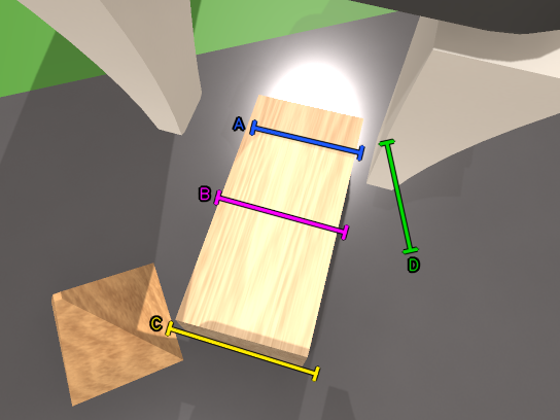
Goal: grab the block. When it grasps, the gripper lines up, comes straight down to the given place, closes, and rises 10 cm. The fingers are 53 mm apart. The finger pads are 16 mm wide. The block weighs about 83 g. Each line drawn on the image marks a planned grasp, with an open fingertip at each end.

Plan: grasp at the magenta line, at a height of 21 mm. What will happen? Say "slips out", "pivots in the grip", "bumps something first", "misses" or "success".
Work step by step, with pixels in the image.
Open fingertips: [217, 197] and [344, 232]
Way in: clear.
The fingers overlap it by 9 mm from their tips.
Width at the pads: 46 mm
Once gripped, the pads press on it head-on.
Weight: about 83 g
Center of mass: [279, 223], 1 mm horizontally from the middle of where it's gripped
The pads can hold that.
Answer: success
